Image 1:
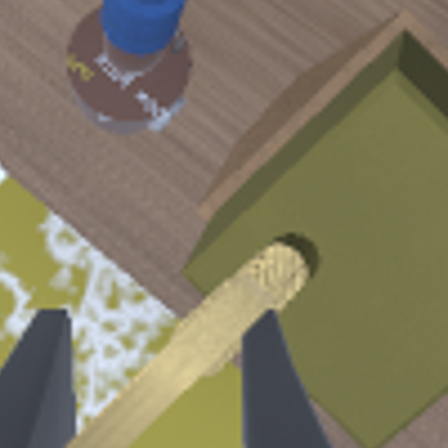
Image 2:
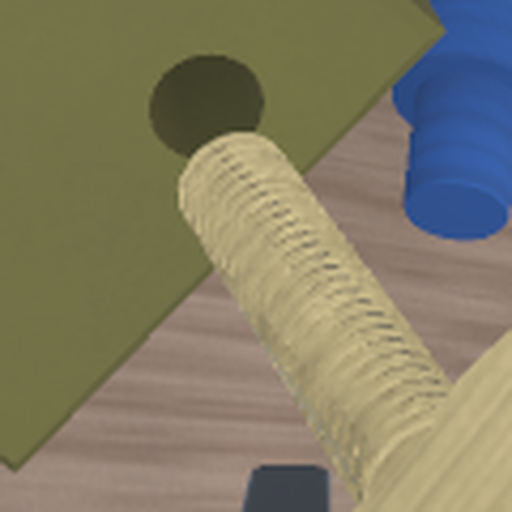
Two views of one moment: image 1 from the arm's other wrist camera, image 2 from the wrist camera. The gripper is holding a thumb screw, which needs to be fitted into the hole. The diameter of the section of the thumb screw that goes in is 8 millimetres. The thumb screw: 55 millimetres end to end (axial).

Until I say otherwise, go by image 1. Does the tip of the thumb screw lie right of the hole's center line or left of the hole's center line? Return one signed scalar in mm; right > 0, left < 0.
-1
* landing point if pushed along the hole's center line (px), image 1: (288, 249)
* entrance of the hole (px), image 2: (206, 107)
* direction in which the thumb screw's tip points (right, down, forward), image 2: [-0.36, -0.30, 0.88]
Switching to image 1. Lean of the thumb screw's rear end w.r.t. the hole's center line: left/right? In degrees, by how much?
left, 12°
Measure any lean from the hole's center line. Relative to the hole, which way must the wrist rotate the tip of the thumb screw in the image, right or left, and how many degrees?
Left, 12 degrees
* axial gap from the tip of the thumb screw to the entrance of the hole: 8 mm
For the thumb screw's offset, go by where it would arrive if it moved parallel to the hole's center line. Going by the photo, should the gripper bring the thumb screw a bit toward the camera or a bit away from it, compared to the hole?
A bit away from the camera, 1 mm.
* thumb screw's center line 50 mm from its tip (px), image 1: (135, 408)
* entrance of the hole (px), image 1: (292, 259)
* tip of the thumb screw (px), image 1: (281, 269)
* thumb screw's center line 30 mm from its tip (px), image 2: (417, 461)
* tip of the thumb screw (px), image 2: (231, 181)
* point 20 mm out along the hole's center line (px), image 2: (246, 257)
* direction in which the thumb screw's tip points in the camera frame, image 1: [0.34, -0.22, 0.91]
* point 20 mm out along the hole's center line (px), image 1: (274, 310)
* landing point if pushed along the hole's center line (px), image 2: (216, 125)
